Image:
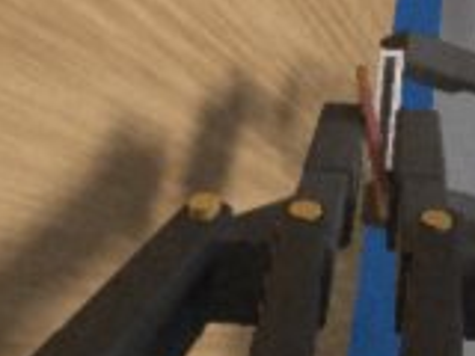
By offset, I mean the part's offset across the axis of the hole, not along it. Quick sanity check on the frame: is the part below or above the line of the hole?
Below

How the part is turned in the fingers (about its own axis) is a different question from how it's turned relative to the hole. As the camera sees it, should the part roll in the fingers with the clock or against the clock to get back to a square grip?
with the clock

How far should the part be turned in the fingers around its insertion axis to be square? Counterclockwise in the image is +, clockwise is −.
-18.8°

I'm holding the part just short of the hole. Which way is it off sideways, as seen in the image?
Left.

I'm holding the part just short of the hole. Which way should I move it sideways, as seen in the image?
Right.

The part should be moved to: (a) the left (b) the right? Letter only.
b

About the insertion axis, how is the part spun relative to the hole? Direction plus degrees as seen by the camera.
CCW 18.8°
